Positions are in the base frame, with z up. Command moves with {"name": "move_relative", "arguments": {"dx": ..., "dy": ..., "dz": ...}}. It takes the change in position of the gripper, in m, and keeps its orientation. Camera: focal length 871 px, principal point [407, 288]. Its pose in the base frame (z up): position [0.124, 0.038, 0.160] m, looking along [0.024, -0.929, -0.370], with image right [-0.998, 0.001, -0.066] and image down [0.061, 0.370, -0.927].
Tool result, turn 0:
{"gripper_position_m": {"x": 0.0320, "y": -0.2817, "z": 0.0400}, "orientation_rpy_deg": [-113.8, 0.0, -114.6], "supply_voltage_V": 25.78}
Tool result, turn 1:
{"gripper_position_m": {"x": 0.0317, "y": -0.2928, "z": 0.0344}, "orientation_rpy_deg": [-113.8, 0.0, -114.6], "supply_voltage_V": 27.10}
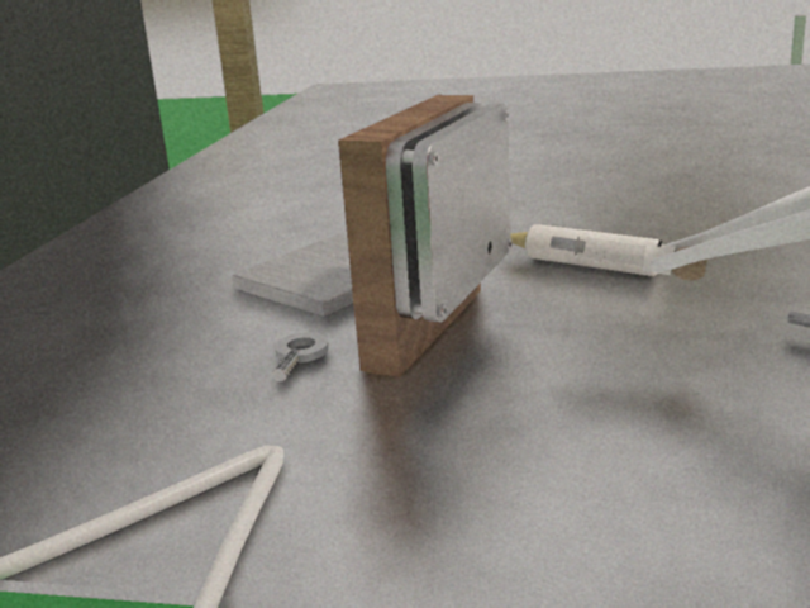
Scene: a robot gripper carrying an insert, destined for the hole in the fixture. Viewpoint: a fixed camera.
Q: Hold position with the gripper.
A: {"name": "move_relative", "arguments": {"dx": 0.0000, "dy": 0.0000, "dz": 0.0000}}
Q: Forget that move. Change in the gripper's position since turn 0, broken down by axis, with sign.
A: {"x": -0.0003, "y": -0.0111, "z": -0.0056}
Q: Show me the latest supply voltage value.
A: 27.10 V
